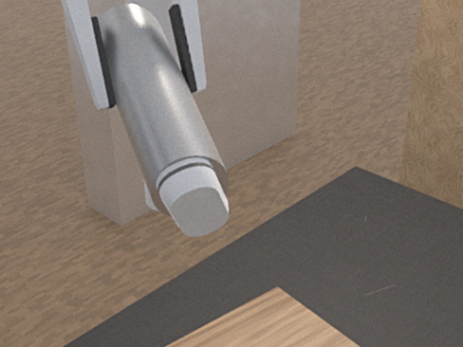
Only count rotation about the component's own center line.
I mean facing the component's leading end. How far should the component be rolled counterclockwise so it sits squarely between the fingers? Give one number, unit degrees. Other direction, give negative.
-21
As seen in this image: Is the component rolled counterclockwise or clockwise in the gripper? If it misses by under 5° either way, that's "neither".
Counterclockwise
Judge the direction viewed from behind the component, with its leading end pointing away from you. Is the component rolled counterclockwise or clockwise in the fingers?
Clockwise
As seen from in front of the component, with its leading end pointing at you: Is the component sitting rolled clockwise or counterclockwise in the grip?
Counterclockwise
